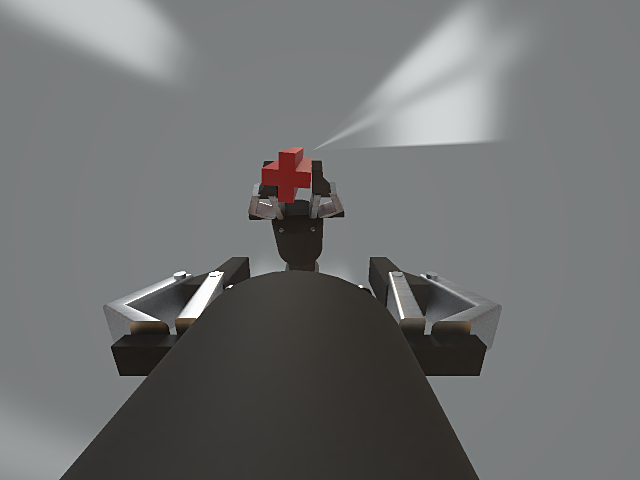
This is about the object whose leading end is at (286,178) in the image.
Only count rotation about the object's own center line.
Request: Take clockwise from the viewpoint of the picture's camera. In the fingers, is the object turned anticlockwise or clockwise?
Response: clockwise
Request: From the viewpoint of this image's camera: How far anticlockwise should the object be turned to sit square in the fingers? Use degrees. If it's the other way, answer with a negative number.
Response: 5.6
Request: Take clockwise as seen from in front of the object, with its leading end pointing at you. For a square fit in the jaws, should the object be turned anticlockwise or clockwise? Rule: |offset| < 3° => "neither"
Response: anticlockwise
